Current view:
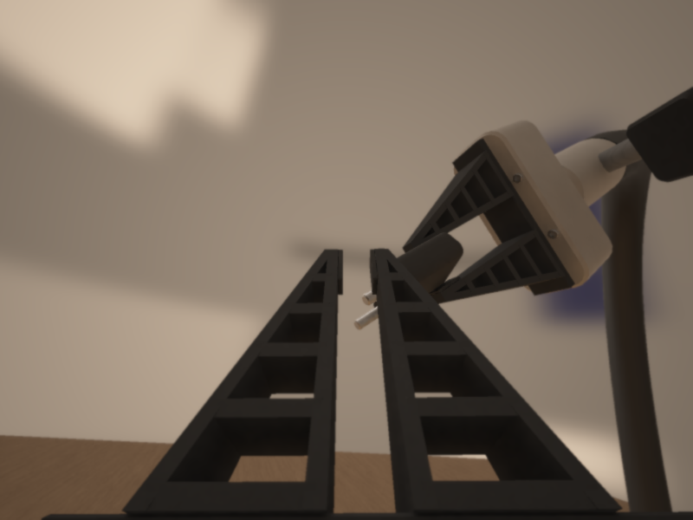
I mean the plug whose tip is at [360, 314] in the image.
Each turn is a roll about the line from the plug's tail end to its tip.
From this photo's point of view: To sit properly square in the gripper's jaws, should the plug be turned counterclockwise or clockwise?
Clockwise
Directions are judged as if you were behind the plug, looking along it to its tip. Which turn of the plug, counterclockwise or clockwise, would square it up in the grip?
Counterclockwise
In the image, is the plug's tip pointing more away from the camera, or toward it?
Toward
